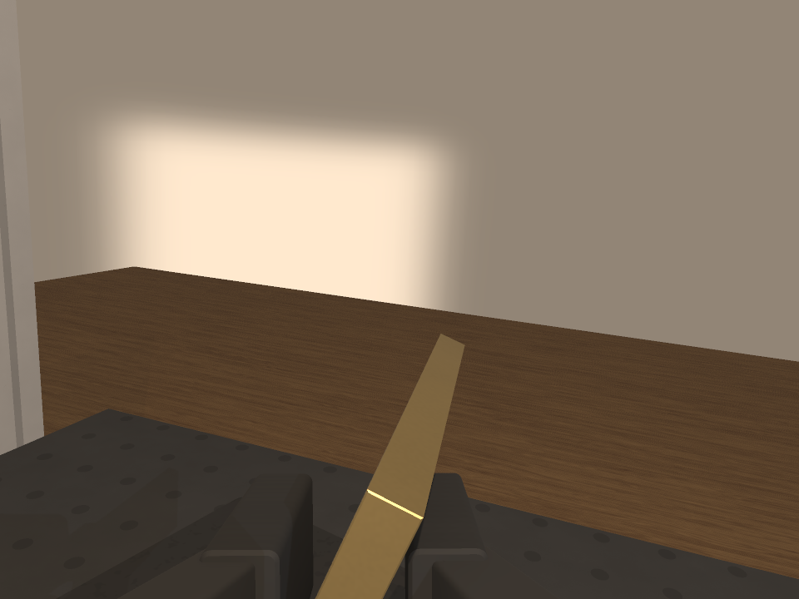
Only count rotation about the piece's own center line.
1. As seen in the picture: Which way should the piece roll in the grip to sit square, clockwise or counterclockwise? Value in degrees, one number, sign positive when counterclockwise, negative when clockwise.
24
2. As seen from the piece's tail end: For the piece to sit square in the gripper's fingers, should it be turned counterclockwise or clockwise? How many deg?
counterclockwise, 24 degrees
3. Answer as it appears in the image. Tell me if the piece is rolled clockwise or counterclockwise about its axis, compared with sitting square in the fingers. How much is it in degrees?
clockwise, 24 degrees
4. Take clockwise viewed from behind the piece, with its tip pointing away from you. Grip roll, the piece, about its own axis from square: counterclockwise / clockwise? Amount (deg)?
clockwise, 24 degrees
